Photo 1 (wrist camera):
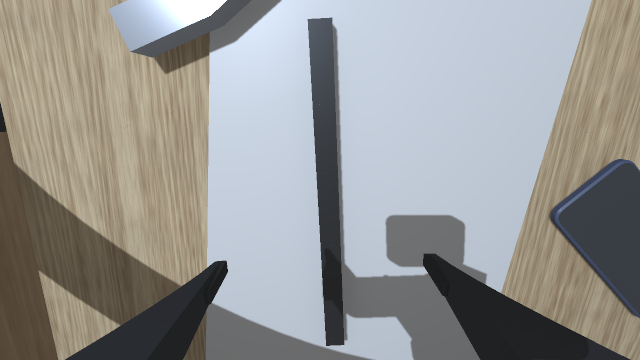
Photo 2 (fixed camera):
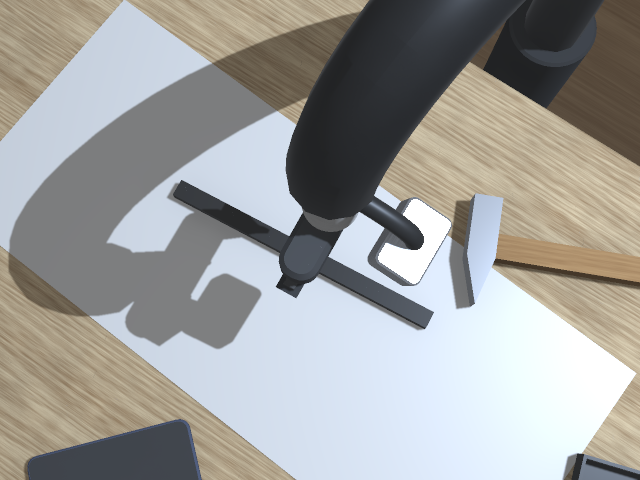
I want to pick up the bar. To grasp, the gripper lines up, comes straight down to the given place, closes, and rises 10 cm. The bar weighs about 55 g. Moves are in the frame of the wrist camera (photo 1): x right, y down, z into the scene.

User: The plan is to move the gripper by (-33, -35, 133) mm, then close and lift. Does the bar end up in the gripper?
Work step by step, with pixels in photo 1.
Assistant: Open fingertips: (238, 176) and (326, 173)
Their height above the table: 5 mm
Way in: a finger hits the bar at (327, 178).
Answer: No.
